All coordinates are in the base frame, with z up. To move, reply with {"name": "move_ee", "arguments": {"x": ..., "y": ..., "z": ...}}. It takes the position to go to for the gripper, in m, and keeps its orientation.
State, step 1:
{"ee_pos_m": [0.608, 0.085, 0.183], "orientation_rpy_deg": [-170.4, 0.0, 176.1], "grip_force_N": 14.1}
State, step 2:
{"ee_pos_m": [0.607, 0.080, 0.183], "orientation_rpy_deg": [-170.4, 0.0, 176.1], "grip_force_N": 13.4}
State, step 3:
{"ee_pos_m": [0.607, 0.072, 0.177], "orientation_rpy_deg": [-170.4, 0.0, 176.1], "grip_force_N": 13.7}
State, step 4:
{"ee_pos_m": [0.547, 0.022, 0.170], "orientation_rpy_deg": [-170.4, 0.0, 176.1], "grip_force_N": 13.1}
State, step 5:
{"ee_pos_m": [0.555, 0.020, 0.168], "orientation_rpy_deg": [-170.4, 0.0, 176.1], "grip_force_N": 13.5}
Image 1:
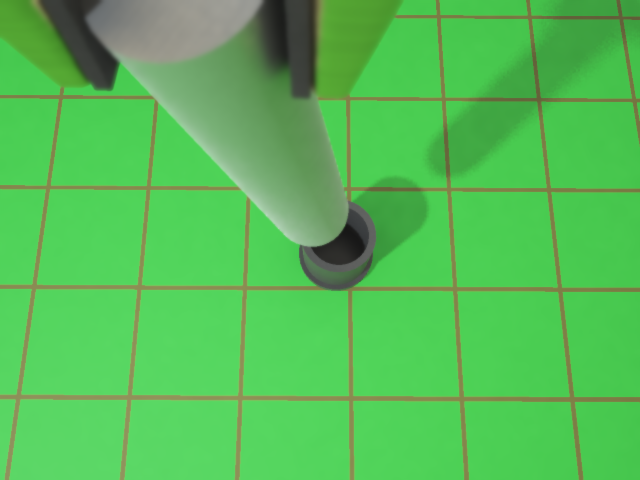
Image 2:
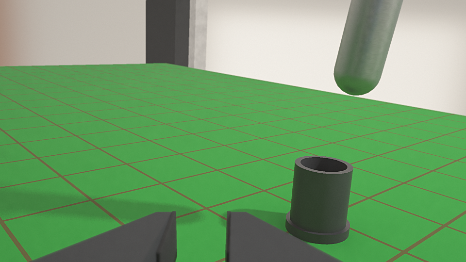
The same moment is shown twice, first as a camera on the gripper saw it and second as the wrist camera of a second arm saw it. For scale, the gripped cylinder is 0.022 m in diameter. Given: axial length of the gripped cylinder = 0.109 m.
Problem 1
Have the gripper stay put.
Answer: {"name": "move_ee", "arguments": {"x": 0.555, "y": 0.020, "z": 0.168}}
